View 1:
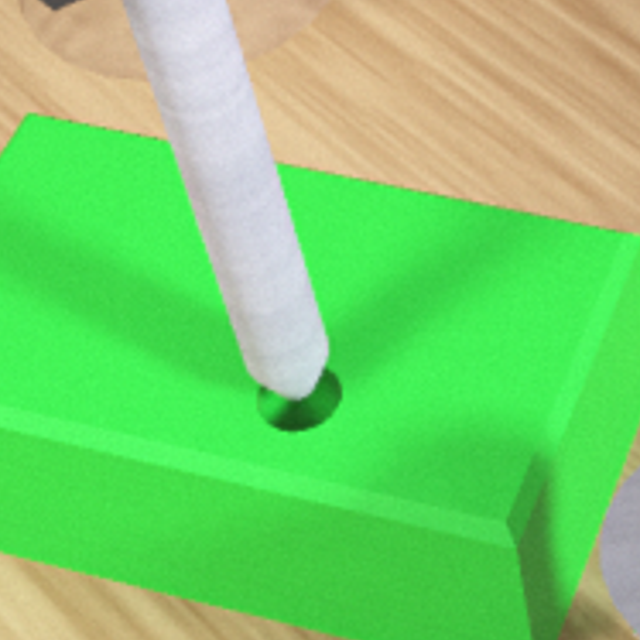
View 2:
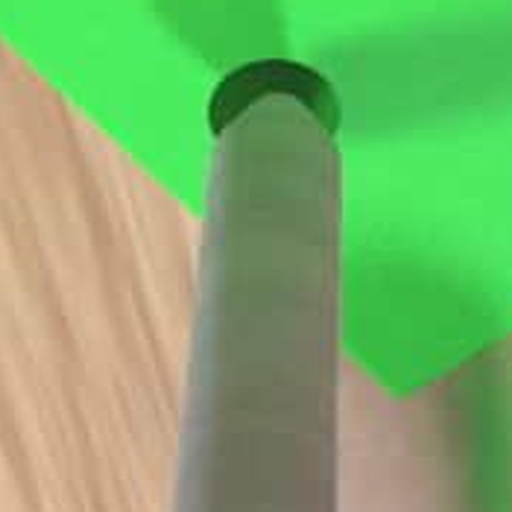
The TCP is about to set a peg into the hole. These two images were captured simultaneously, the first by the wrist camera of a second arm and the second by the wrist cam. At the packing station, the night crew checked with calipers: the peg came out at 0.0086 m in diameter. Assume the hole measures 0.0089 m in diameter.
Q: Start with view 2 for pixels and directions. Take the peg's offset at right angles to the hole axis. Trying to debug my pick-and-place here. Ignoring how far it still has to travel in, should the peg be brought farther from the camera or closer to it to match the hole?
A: Farther

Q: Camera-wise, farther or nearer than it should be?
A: Nearer

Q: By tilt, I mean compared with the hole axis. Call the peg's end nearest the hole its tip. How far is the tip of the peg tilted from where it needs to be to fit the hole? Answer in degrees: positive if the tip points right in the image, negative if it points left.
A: +2°
